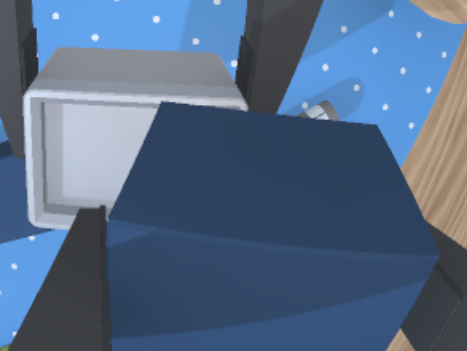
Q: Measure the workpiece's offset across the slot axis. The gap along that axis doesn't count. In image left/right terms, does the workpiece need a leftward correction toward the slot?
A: Yes
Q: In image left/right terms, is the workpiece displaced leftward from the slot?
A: No
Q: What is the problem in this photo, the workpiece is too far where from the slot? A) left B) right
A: B
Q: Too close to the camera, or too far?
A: Too close.
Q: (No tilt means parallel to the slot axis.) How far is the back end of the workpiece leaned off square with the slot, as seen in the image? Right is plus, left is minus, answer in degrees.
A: -12°
